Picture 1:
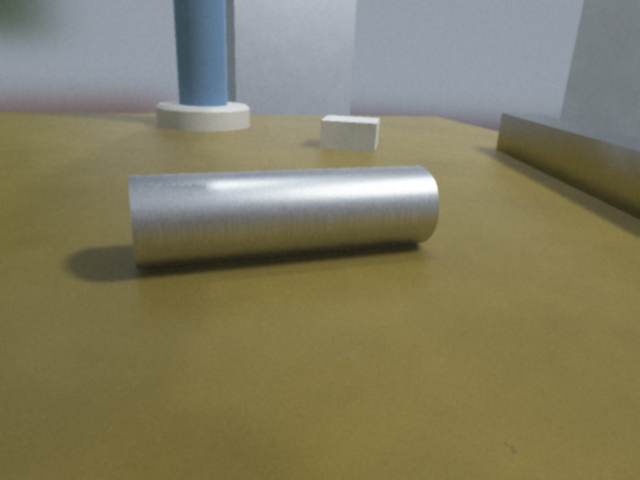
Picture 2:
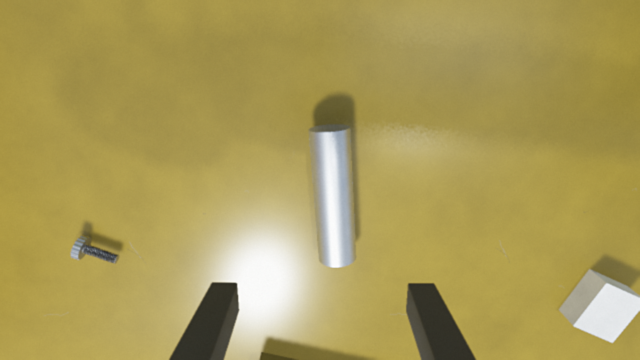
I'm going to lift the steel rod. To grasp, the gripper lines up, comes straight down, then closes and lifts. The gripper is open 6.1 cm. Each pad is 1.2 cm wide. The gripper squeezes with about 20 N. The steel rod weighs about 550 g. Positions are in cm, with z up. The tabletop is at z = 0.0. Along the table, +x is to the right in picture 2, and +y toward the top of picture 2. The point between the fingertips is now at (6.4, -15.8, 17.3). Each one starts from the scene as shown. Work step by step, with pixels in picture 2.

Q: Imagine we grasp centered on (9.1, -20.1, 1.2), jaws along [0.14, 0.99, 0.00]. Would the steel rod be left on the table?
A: Open fingertips: (351, 259) and (364, 187)
Their height above the table: 1.2 cm
Way in: clear.
The fingers overlap it by 1.6 cm from their tips.
They meet a corner or a slope.
That's too steep for friction to hold.
Answer: Yes

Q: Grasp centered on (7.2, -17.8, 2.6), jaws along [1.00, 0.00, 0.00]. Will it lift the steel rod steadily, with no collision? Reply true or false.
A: Open fingertips: (291, 202) and (376, 202)
Their height above the table: 2.6 cm
Way in: clear.
The fingers overlap it by 0.4 cm from their tips.
They meet a corner or a slope.
That's too steep for friction to hold.
Answer: false

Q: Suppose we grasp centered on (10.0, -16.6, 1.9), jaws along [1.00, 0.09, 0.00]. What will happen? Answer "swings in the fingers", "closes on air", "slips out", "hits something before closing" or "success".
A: Open fingertips: (330, 187) and (414, 180)
Their height above the table: 1.9 cm
Way in: a finger hits the steel rod at (331, 199).
Answer: hits something before closing
